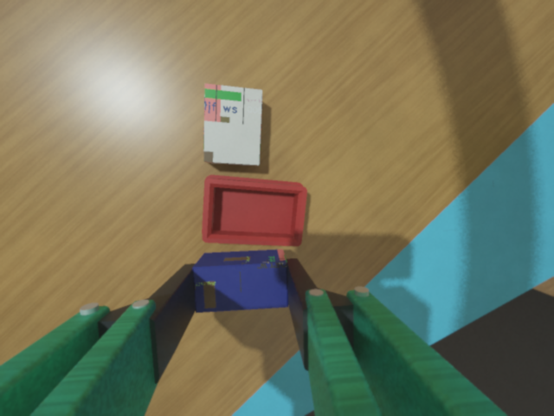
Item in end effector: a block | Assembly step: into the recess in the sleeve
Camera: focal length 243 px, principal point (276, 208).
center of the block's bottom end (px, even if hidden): (244, 269)
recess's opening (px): (255, 214)
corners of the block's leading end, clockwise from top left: (205, 253), (281, 249), (282, 285), (207, 289)
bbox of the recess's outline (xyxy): [210, 187, 299, 239]
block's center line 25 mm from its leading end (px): (241, 288)
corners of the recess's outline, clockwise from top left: (213, 187), (299, 194), (294, 239), (210, 235)
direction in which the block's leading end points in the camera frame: [-0.07, -0.10, 0.99]

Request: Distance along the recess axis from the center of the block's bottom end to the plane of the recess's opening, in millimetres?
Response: Unclear when looking along the axis: probably 0 to 11 mm. A look from the side would settle it.
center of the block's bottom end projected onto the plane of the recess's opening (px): (244, 267)

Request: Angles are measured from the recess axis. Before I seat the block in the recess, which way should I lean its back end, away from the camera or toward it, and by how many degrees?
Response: Away from the camera, by 3 degrees.

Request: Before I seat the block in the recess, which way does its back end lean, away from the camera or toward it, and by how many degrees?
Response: Toward the camera, by 3 degrees.

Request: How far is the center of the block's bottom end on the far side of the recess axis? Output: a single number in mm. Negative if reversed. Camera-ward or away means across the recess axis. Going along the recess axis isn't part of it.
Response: 30.0

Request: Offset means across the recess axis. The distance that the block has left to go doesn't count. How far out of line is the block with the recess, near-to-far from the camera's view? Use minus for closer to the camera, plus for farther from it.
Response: +30.0 mm

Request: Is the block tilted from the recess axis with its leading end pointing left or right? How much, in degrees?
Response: right, 5°

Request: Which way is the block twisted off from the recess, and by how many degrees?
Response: Counterclockwise, 7°

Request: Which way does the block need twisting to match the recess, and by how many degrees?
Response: Clockwise, 7°
